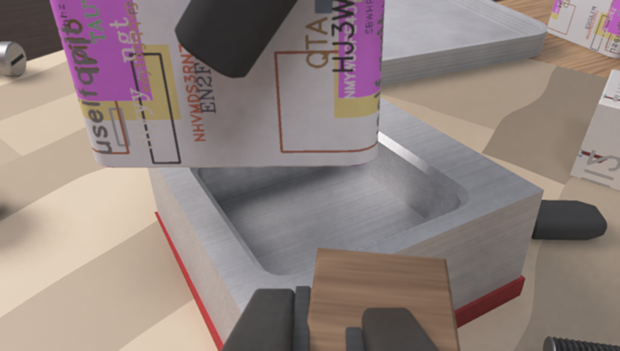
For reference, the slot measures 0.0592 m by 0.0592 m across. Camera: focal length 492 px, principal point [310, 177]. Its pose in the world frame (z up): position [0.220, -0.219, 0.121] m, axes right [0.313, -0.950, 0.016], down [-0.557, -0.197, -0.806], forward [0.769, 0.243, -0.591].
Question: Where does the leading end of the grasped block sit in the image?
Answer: [251, 110]

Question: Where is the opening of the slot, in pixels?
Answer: [321, 178]

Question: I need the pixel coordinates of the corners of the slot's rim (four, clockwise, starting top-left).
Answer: [190, 160], [351, 117], [471, 197], [272, 276]

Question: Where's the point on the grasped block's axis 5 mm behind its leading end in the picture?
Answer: [249, 90]

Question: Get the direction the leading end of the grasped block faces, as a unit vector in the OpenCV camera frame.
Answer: [0.03, 0.86, 0.51]

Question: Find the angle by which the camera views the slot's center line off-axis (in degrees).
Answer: 58 degrees

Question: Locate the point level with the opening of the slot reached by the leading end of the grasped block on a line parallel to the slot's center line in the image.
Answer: [259, 196]

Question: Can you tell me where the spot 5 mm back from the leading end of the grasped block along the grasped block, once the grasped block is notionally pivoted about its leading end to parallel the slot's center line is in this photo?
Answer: [249, 91]

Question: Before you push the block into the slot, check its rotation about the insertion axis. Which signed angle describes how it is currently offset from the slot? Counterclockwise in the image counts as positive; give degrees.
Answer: -31°

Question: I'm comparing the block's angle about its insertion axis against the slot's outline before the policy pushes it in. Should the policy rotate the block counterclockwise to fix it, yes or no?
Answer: Yes.

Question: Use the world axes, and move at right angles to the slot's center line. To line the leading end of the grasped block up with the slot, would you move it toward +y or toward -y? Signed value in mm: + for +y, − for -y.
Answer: -13.5

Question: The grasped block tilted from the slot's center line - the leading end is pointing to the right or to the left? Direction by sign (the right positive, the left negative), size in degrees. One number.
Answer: 0

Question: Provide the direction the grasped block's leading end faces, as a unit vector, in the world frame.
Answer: [-0.08, -0.07, -0.99]

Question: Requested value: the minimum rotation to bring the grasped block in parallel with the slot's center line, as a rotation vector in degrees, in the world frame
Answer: [1, -1, 0]

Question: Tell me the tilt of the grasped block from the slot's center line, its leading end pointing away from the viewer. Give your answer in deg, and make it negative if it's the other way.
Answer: -1

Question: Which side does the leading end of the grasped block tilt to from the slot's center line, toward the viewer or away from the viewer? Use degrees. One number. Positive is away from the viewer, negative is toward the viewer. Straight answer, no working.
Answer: -1

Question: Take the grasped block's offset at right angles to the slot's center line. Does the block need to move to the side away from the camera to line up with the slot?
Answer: Yes

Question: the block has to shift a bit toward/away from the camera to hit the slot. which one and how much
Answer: away, 7.7 mm
